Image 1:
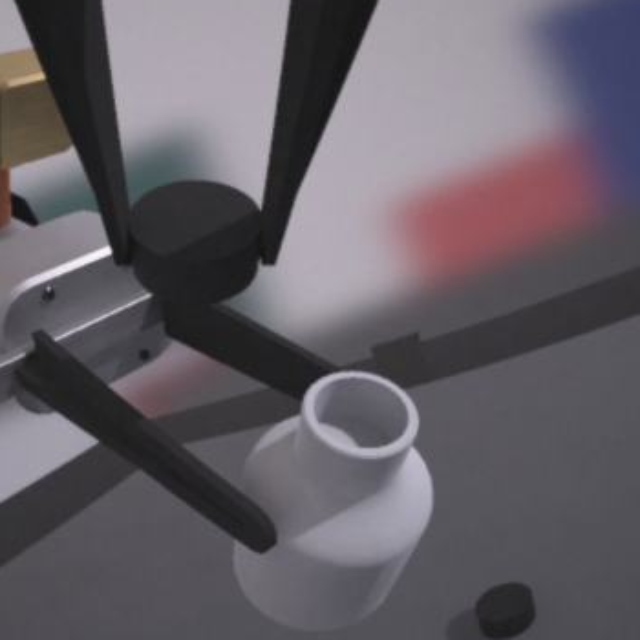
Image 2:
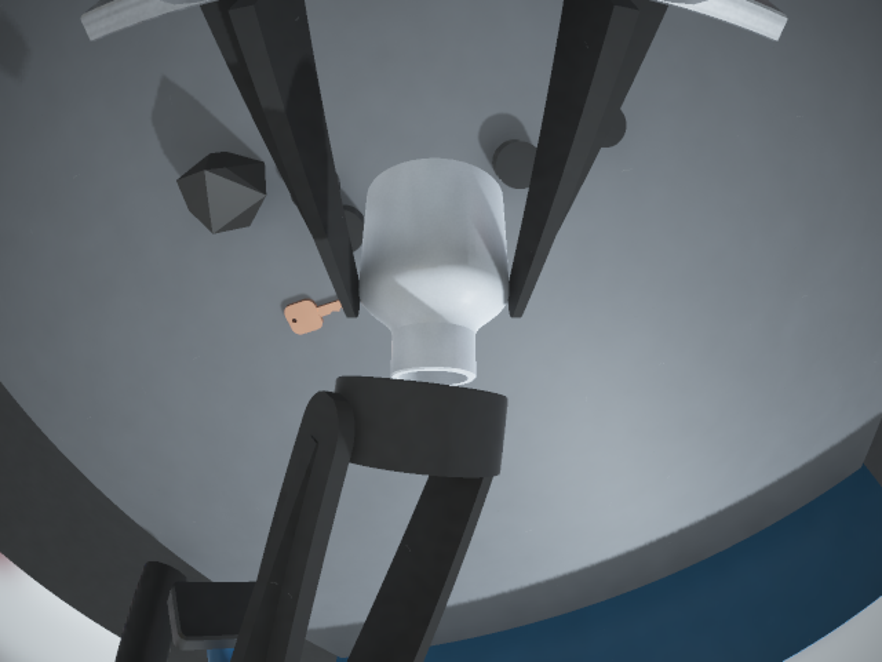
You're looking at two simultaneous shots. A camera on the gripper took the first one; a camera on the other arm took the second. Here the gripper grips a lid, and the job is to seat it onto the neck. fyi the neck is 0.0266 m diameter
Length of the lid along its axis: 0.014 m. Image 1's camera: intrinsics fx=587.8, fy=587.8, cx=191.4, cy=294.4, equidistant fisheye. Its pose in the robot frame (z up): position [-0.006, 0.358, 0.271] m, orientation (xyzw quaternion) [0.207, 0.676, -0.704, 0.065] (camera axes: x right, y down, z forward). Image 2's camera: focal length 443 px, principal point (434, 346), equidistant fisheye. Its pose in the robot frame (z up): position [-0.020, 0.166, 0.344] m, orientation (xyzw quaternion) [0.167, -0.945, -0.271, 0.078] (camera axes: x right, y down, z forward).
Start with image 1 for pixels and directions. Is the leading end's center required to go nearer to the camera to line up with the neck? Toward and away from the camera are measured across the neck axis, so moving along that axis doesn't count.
yes
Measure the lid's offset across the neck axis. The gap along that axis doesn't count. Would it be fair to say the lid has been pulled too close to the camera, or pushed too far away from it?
pushed
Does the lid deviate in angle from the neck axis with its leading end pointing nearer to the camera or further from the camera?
further
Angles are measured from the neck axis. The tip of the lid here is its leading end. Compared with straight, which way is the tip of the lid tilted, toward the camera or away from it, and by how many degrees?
Away from the camera, 9°
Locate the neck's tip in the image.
(361, 410)
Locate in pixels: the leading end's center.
(195, 261)
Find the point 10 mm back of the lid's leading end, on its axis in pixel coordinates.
(195, 229)
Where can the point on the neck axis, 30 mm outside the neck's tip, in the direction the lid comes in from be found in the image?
(390, 300)
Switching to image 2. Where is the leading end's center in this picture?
(422, 389)
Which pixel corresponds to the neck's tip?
(433, 378)
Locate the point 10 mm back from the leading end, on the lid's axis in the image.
(415, 442)
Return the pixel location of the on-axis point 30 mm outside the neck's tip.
(432, 475)
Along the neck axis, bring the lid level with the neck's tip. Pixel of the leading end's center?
(423, 319)
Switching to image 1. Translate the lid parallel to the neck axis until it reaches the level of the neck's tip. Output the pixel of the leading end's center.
(195, 304)
